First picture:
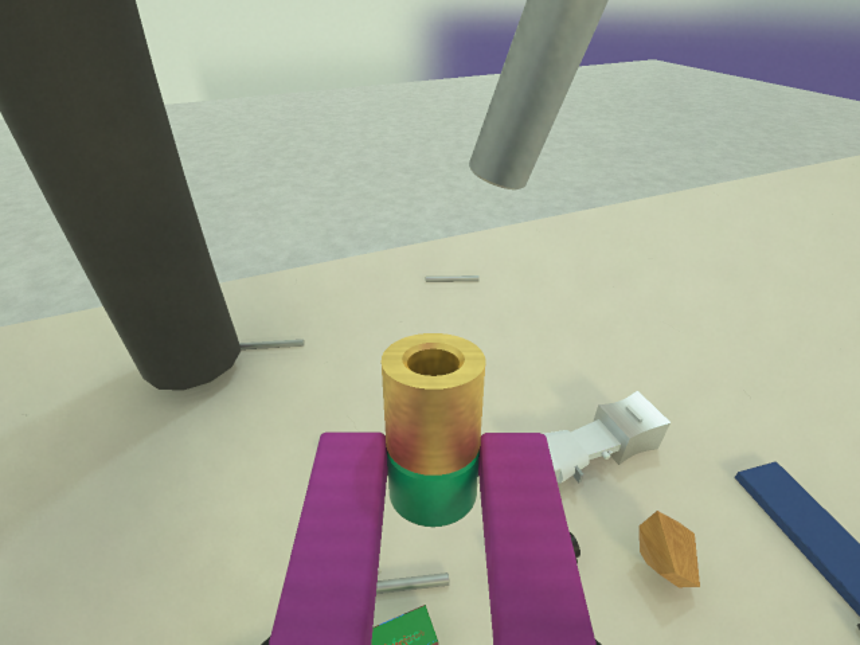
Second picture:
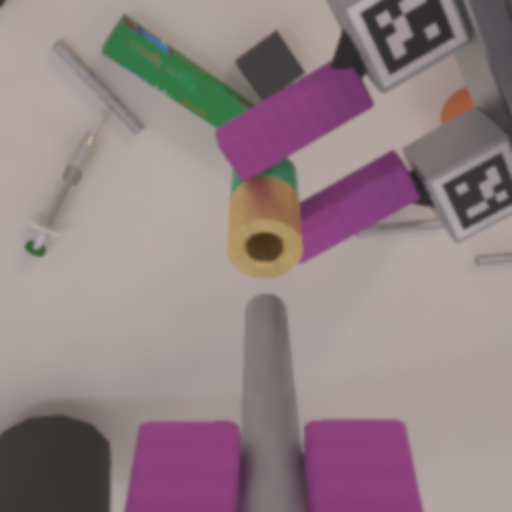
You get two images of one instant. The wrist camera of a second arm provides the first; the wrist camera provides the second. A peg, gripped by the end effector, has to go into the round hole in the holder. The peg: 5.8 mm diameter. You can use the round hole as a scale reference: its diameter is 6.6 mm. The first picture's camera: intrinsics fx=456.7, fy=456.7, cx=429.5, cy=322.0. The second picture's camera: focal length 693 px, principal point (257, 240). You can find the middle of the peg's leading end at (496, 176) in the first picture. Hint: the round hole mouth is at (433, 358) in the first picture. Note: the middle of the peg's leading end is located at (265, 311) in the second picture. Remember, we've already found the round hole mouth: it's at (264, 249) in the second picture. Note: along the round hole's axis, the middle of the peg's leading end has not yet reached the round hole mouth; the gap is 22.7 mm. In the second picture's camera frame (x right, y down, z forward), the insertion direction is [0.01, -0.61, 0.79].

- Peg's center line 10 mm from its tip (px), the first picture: (541, 63)
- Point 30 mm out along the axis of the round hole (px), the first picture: (434, 90)
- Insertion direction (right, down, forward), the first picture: [0.00, 0.89, 0.46]
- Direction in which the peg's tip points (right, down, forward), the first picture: [-0.29, 0.75, 0.59]
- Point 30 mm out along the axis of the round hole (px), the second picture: (265, 385)
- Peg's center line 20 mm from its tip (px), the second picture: (268, 383)
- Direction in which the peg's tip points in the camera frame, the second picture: [0.00, -0.31, 0.95]
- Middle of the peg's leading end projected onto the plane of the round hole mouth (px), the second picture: (265, 217)
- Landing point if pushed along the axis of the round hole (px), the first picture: (483, 374)
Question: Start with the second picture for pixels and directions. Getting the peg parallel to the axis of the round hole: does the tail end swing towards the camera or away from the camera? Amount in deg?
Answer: Away, 20°
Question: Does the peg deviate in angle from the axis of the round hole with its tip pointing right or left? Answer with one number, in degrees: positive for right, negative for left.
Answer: -1
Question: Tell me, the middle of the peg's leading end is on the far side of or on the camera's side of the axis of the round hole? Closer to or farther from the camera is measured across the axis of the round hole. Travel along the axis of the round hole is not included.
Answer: Camera's side
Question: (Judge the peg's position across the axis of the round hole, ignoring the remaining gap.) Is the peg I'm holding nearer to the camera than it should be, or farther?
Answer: It's nearer than it should be.
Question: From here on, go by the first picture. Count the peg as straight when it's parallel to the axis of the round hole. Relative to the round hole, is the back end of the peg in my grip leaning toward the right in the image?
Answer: Yes
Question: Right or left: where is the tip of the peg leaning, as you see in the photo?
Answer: left
